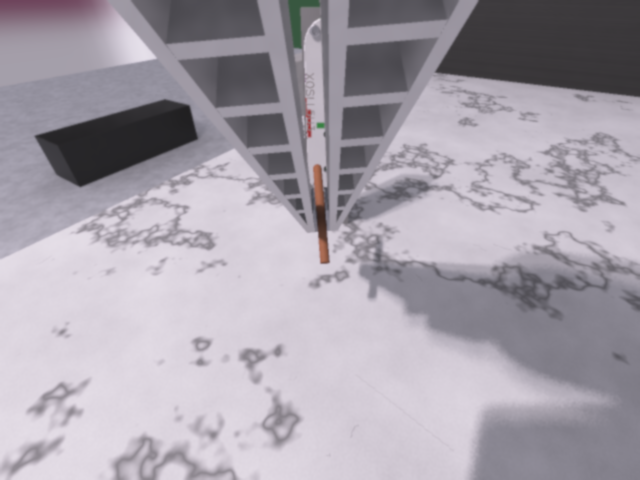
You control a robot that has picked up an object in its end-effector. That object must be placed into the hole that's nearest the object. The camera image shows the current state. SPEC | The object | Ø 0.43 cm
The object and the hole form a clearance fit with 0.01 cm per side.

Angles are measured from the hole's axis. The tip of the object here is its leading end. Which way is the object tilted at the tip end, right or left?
Left
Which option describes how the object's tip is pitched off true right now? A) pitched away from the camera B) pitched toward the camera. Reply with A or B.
B
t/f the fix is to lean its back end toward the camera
true
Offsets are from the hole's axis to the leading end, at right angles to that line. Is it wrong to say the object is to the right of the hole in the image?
Yes
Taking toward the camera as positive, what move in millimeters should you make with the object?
1.3 mm
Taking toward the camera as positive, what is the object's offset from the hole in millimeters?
-1.3 mm
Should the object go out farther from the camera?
No
